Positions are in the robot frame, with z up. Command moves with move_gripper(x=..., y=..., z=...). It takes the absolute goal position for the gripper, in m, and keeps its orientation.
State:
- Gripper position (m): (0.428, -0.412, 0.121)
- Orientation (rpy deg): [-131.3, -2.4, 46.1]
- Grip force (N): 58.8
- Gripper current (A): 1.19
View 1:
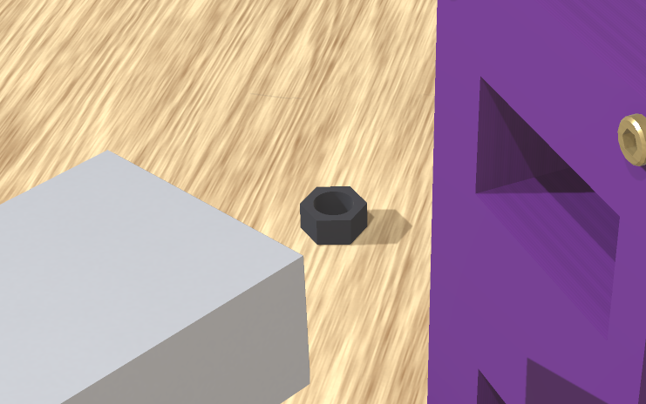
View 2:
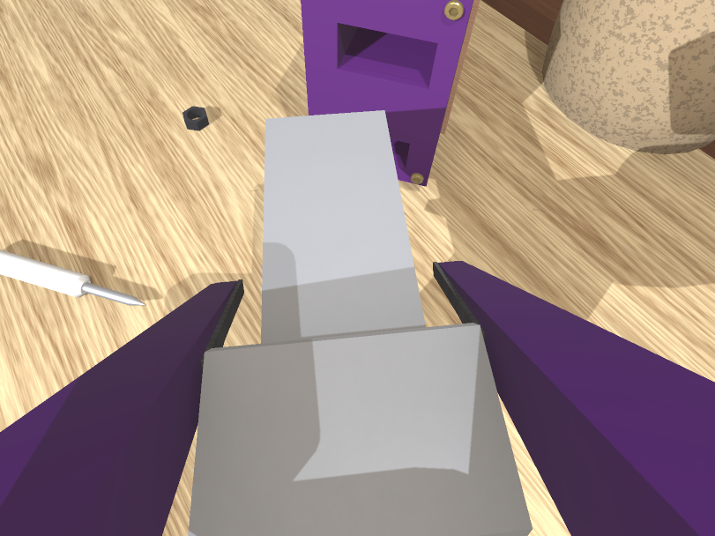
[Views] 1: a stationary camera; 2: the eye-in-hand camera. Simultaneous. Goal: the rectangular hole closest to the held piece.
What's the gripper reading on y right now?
-0.412
